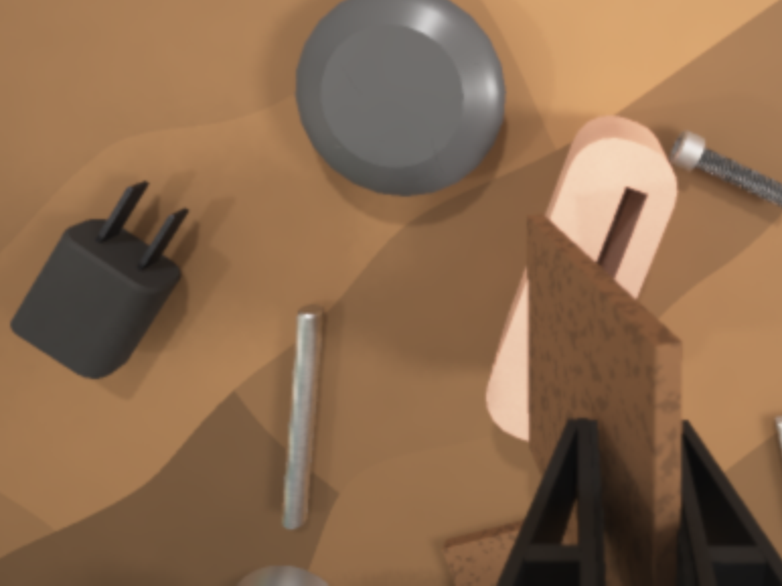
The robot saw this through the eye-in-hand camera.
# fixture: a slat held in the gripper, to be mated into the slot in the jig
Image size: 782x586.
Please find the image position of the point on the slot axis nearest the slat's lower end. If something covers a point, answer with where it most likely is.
[596, 315]
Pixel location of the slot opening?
[595, 294]
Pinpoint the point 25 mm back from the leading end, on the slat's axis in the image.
[574, 394]
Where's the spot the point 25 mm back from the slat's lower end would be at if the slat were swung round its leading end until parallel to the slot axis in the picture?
[521, 407]
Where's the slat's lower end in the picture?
[535, 330]
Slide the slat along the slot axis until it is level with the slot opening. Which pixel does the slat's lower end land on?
[539, 308]
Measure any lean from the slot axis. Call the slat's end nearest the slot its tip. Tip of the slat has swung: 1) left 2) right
1
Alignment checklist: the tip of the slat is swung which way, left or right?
left
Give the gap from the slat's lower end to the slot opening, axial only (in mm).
9.5
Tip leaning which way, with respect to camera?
Away from the camera.
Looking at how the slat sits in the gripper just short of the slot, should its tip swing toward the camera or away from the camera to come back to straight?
Its tip should swing 5° toward the camera.
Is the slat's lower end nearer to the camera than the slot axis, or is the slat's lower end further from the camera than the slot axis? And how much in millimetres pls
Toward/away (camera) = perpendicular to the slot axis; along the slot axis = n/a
4.7 mm further
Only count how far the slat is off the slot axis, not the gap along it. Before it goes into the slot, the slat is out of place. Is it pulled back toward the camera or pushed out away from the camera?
Pushed out
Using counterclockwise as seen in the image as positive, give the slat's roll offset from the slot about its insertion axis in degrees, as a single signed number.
20
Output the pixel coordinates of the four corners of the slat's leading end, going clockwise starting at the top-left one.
[526, 215], [543, 213], [544, 441], [528, 445]
